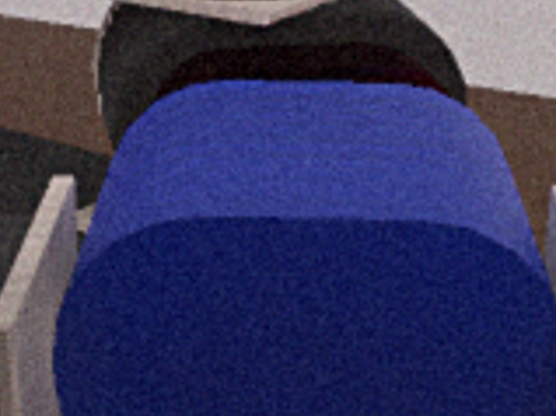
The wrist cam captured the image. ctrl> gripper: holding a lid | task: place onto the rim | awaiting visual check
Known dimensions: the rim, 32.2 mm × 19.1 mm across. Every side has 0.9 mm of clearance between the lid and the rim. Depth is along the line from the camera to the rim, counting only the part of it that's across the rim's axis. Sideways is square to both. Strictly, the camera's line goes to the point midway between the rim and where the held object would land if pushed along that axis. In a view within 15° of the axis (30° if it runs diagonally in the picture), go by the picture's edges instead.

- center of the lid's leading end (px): (309,209)
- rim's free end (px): (312,158)
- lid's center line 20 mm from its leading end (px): (309,297)
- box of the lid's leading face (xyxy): [107, 79, 510, 330]
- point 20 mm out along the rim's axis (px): (358,228)
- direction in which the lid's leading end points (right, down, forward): [0.02, -0.44, 0.90]
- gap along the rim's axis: 14 mm
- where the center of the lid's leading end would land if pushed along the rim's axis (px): (280,160)
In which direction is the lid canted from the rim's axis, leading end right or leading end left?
right
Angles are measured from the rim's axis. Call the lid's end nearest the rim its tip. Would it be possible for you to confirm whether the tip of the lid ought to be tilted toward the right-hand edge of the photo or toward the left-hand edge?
It ought to be tilted toward the left-hand edge.
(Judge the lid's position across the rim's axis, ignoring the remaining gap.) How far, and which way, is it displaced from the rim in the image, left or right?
3 mm left
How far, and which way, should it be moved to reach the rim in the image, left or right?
3 mm right
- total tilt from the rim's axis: 11.9°
